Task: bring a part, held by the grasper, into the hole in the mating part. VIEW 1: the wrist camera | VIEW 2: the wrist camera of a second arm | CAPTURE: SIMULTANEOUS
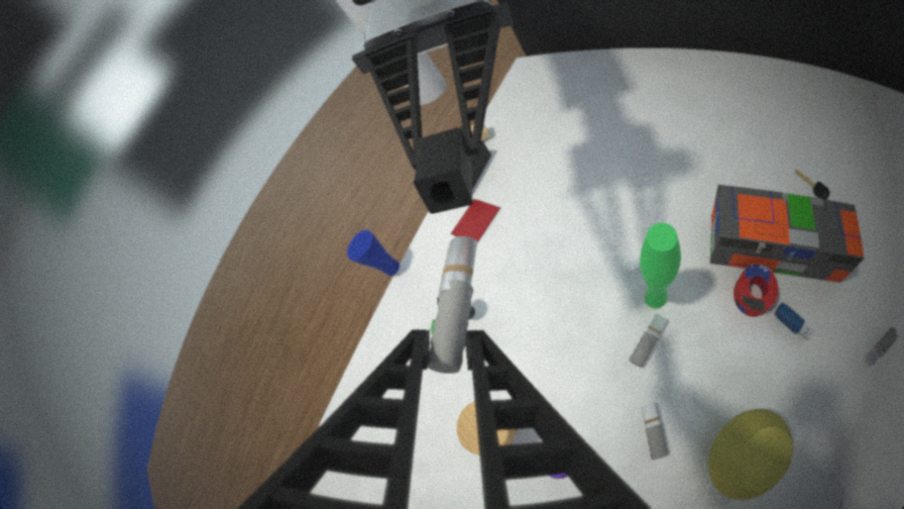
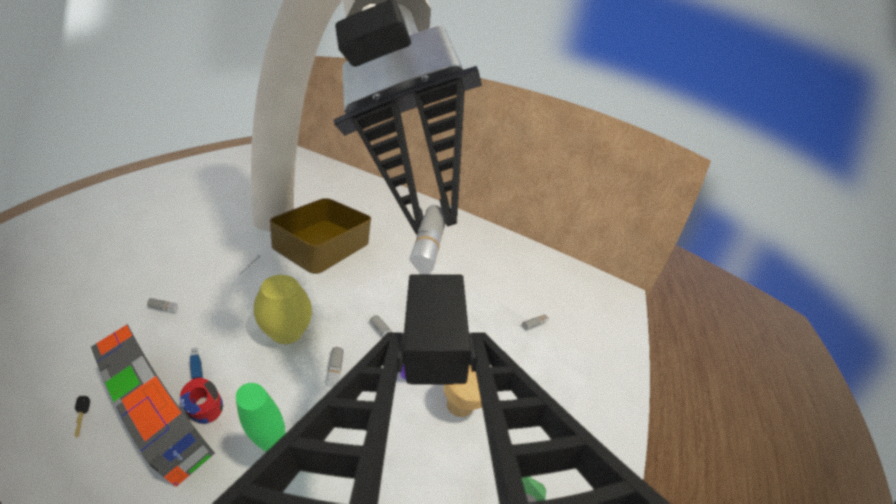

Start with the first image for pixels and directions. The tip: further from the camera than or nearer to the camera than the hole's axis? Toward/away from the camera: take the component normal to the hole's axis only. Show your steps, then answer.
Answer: The first image: tip at (464,246), hole at (443,193)
The second image: tip at (421,265), hole at (436,293)
Let g be the gap along the axis, d the offset away from the first image's camera, and s the offset to the right in the first image
s ≈ 8.4 mm
In the first image it looks 18.5 mm out along the axis: 0.66 g + 0.75 d - 0.04 s = 18.5
In the second image it looks 12.4 mm out along the axis: 0.7 g - 0.67 d - 0.24 s = 12.4
Solving: g = 24.2 mm, d = 3.8 mm
Answer: Further
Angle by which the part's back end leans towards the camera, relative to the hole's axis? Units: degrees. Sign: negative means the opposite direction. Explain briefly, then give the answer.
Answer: If it were straight, the part would be seen about 51° from end-on
It's seen about 54° from end-on
Its back end leans 54 - 51 = 3° further from the camera, so its tip points nearer to the camera
Answer: -3
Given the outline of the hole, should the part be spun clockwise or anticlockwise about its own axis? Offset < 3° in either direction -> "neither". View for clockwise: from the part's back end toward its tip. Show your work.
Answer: Across its tip, its midline runs from (452,242) to (476,249)
Matched to the hole, that would run from (453,247) to (476,245)
So it's rolled about 32° clockwise
Answer: Anticlockwise
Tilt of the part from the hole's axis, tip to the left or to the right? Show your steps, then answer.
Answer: Tip at (464,246)
30 mm back along its center line: (451,322)
If it were straight, that would be at (465,321)
The difference has a component of 13.6 px to the left
At about 3.23 px/mm, that's 13.6 / 3.23 = 4.2 mm
Its back end leans asin(4.2 / 30) = 8° that way, so its tip points to the right
Answer: Right
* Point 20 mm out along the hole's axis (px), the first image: (441,230)
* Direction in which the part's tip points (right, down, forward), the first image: [0.16, -0.79, 0.59]
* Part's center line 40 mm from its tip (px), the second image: (435,219)
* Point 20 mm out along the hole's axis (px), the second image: (436,260)
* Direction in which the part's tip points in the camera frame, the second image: [-0.12, 0.56, -0.82]
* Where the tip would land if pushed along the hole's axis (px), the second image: (418,305)
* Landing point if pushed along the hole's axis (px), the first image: (464,200)
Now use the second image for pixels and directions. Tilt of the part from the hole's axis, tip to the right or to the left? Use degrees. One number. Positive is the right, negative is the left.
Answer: -9
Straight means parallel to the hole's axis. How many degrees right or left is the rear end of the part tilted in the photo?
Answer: 9° right.
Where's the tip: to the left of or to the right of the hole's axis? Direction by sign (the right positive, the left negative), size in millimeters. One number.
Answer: -6.4
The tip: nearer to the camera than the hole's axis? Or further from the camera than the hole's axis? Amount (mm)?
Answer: Further, 6.6 mm
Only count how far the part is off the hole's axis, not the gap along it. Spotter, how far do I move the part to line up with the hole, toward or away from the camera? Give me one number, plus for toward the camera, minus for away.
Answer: +6.6 mm
